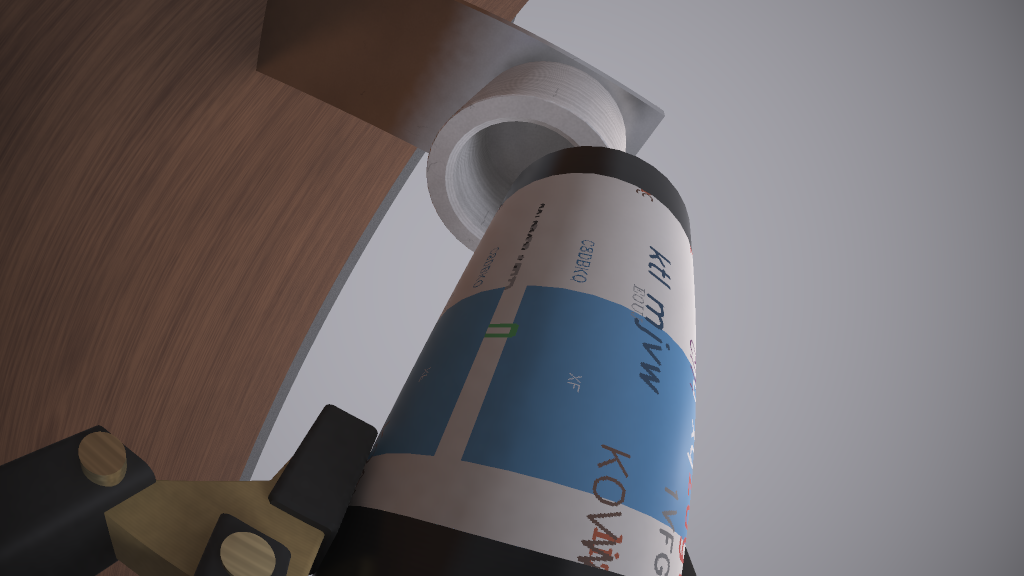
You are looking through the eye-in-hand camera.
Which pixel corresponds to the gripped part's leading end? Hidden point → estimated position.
(595, 228)
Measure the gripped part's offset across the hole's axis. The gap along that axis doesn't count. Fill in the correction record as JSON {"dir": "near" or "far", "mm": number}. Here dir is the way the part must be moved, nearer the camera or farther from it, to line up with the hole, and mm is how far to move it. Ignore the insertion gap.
{"dir": "far", "mm": 15.9}
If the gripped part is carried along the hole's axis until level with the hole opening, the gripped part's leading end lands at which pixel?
(604, 172)
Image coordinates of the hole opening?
(520, 192)
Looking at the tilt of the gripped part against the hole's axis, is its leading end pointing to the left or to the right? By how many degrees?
1.5 degrees right
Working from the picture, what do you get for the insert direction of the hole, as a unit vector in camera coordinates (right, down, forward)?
[0.24, -0.65, 0.72]
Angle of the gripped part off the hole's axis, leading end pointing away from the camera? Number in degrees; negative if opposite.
-2.1
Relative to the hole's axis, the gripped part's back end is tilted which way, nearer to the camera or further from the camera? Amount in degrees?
2.1 degrees further
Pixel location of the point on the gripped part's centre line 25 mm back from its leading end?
(579, 303)
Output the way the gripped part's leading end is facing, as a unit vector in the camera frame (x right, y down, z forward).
[0.27, -0.67, 0.69]
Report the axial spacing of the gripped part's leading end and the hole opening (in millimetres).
30.3
